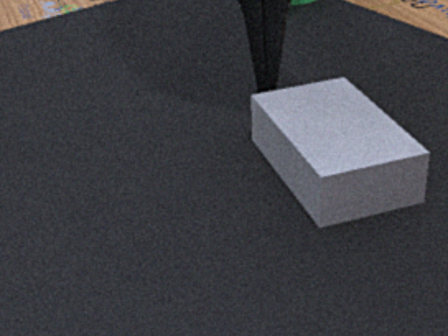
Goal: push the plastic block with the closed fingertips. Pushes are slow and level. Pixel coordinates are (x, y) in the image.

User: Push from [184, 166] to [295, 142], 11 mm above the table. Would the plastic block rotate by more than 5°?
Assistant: Yes.
